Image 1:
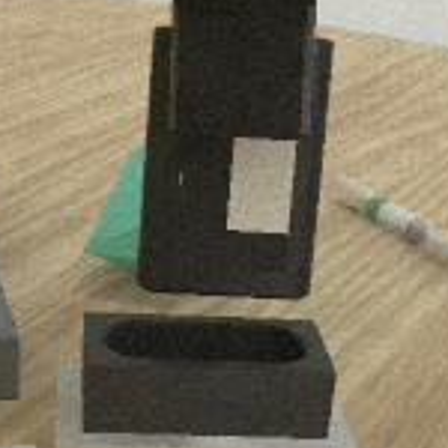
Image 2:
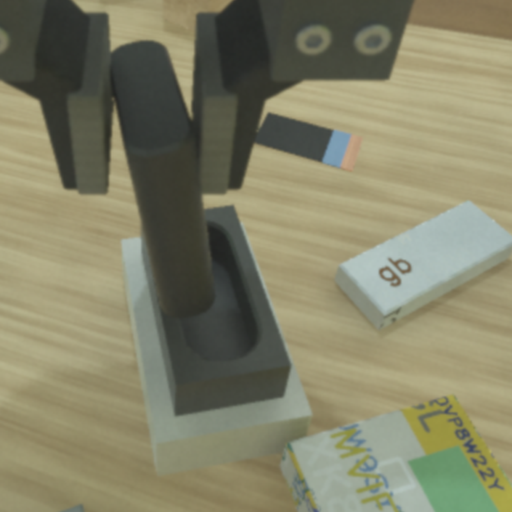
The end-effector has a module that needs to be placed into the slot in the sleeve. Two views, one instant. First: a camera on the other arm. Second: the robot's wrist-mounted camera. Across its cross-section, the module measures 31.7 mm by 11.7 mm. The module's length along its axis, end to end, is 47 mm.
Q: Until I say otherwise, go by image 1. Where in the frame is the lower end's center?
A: [222, 289]
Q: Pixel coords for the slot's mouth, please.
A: [205, 340]
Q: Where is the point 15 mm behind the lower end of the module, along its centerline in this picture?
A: [229, 209]
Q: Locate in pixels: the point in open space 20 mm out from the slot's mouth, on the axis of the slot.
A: [214, 236]
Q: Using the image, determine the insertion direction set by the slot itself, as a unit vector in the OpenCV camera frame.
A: [-0.08, 0.87, 0.49]
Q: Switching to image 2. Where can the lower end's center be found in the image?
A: [177, 256]
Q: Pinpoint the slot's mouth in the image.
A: [208, 283]
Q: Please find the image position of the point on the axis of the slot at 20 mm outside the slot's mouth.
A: [212, 225]
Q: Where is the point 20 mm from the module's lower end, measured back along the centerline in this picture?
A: [165, 194]
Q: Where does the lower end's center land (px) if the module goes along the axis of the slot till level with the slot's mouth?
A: [176, 276]
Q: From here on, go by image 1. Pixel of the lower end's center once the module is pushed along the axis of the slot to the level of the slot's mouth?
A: [219, 327]
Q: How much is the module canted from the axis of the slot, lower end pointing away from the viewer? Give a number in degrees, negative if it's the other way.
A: -7.4
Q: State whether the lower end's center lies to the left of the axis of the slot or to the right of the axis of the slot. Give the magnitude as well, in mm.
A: 2.2 mm right
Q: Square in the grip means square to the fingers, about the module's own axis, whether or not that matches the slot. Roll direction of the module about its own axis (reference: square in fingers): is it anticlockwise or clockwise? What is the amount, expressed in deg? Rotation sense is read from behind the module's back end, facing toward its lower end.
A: 9.7 deg anticlockwise
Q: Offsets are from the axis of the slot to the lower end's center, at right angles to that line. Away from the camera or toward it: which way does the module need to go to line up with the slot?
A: toward
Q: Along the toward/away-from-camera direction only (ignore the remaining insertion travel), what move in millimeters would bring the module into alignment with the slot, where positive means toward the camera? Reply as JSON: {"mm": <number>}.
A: {"mm": 7.0}
